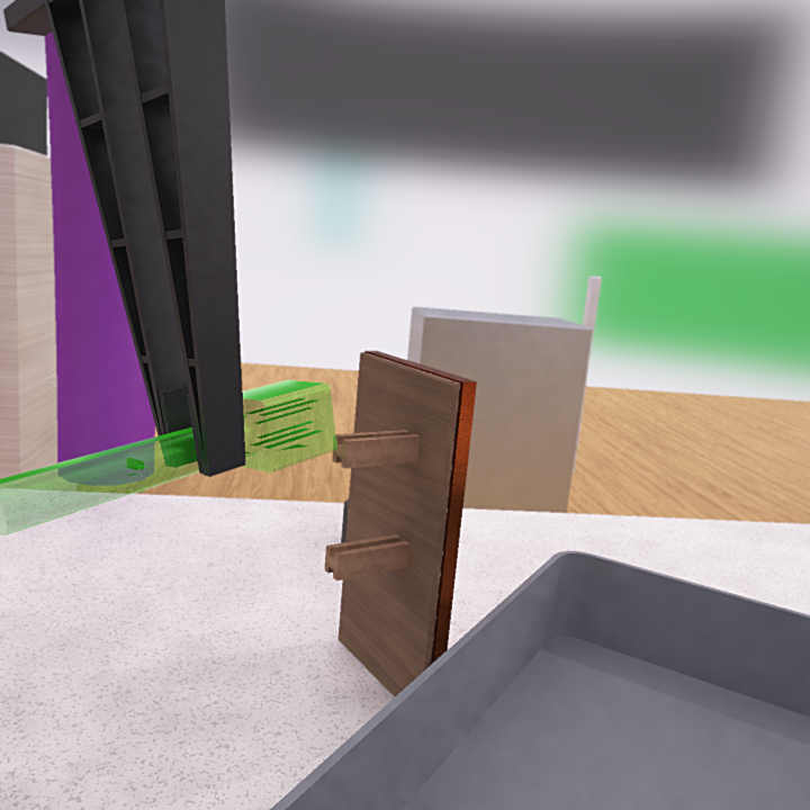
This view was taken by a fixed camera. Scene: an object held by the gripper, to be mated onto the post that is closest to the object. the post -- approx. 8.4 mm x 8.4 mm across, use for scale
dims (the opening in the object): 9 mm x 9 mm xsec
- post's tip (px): [339, 451]
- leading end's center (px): [312, 414]
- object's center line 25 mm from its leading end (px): [240, 435]
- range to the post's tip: 22.5 cm
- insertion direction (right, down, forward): [0.84, -0.04, 0.55]
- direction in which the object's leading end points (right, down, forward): [0.68, -0.22, 0.70]

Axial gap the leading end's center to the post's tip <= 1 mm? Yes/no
no
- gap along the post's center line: 10.1 mm
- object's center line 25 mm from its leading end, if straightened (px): [228, 418]
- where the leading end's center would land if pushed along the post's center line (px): [342, 412]

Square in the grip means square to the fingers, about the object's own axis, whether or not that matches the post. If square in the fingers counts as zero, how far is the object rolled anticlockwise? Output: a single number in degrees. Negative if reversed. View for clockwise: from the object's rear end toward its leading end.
0

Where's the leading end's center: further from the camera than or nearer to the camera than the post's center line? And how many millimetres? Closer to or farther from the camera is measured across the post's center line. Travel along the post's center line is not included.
3.8 mm nearer

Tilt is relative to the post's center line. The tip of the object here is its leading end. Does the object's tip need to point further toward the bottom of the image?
Yes

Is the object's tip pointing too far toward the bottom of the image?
No

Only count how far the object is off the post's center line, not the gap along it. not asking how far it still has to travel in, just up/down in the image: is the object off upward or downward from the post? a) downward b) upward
b

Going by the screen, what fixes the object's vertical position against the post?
Bring it lower

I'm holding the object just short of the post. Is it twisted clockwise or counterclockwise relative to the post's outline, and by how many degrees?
Counterclockwise, 7 degrees.

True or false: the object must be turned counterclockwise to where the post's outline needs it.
False

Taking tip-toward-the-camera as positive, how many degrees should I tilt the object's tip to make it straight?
12 degrees
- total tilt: 17°
